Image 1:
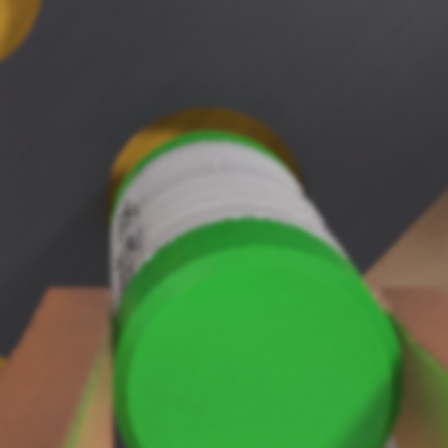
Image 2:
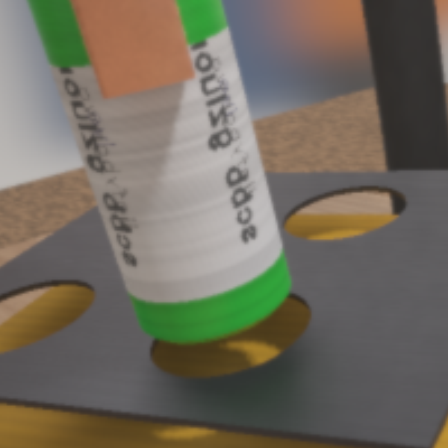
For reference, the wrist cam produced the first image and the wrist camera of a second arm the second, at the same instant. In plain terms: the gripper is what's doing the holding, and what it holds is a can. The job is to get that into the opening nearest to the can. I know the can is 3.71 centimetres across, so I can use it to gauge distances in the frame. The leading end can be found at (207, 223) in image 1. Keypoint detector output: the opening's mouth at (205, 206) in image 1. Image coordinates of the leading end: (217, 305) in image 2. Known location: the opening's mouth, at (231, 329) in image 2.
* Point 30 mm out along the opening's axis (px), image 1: (218, 248)
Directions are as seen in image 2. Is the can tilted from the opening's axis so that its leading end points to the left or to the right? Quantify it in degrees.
0°
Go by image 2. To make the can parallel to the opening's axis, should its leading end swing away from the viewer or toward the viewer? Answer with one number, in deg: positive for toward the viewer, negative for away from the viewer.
0
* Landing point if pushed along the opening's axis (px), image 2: (225, 330)
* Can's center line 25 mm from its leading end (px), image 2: (190, 213)
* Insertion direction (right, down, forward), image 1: [0.02, -0.20, 0.98]
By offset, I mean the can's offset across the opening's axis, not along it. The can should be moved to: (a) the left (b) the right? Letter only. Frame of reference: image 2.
b
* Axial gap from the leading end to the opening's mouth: 7.3 mm
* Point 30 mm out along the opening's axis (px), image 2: (199, 220)
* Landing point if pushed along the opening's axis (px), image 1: (204, 213)
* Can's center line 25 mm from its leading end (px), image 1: (219, 261)
